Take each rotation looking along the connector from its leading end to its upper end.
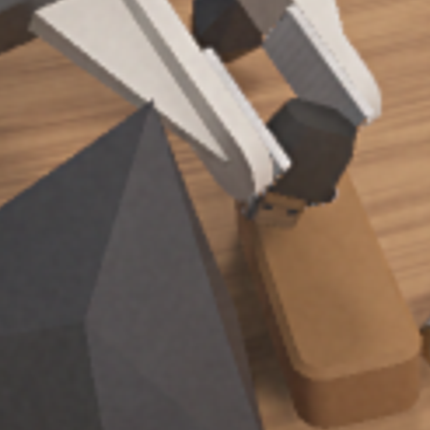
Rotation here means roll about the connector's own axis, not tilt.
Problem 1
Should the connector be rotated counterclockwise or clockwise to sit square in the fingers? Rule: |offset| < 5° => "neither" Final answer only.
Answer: Clockwise
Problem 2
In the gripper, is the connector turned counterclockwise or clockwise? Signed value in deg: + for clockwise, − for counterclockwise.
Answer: -33
